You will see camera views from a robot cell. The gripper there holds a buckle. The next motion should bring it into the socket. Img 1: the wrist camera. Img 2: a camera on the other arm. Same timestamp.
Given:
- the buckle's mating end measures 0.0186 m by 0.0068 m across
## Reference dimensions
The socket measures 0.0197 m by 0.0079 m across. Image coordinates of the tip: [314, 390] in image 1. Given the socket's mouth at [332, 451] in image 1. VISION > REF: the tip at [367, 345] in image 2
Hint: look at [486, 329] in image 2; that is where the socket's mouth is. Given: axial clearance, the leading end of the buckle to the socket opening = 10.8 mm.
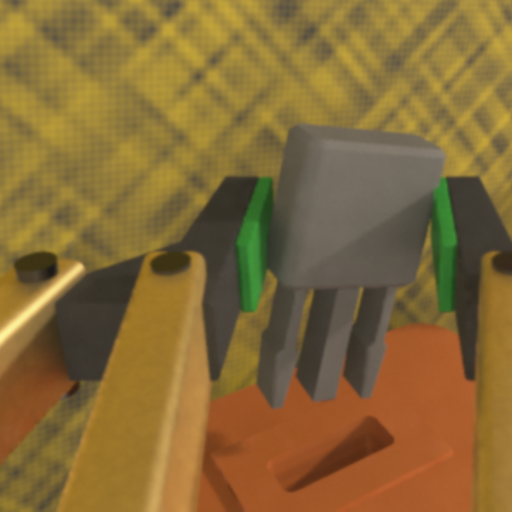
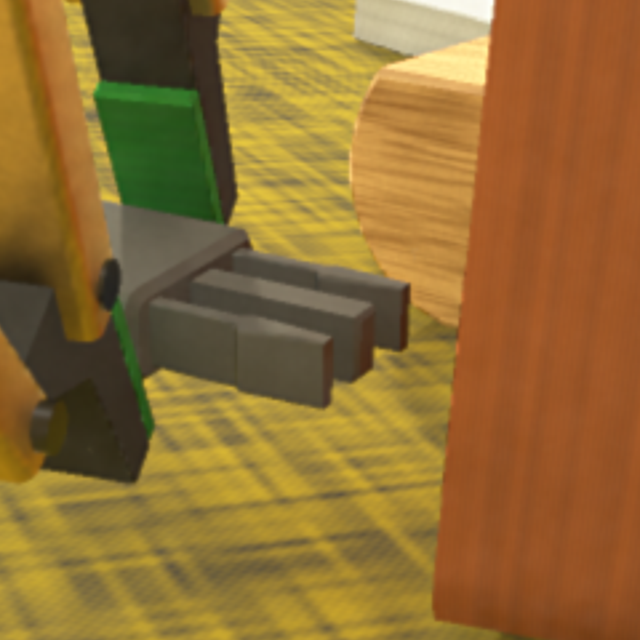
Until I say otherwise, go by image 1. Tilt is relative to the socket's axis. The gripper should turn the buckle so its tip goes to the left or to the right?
So the tip goes to the right.
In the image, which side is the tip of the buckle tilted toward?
Left
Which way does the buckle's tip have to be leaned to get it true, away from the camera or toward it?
Away
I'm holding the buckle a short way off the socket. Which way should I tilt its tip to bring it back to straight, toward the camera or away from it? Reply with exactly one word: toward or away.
away
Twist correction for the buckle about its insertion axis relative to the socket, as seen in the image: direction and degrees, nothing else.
counterclockwise 5°
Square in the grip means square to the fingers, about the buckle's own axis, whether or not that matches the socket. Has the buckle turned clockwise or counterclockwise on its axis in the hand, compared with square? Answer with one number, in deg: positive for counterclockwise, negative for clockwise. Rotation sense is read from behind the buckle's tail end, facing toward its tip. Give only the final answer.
29
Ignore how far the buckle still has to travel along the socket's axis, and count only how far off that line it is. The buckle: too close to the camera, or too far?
Too far
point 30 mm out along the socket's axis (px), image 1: [326, 288]
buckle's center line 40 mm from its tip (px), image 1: [369, 142]
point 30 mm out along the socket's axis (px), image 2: [181, 289]
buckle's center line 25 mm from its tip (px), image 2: [150, 295]
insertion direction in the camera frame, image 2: [0.94, 0.18, -0.28]
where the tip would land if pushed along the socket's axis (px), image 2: [480, 360]
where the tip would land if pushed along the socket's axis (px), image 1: [316, 445]
